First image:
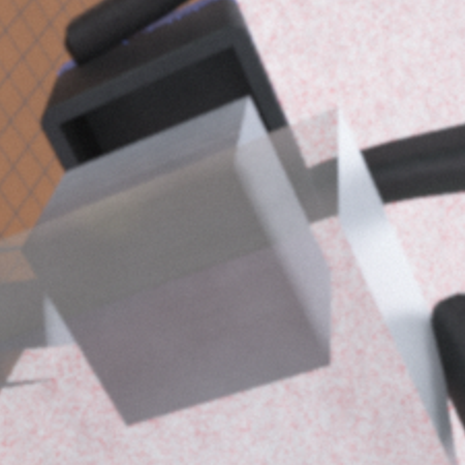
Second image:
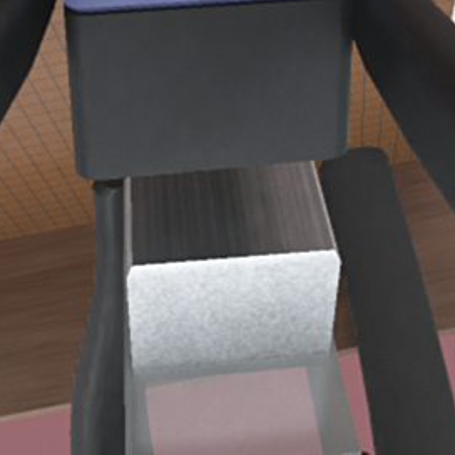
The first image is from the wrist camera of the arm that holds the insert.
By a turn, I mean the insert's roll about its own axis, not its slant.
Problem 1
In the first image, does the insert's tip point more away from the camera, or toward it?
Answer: Away

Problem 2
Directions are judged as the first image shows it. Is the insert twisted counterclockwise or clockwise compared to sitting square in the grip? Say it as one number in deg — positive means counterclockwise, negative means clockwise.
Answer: 27

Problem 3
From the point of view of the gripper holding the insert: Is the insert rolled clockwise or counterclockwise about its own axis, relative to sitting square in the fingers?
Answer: Counterclockwise
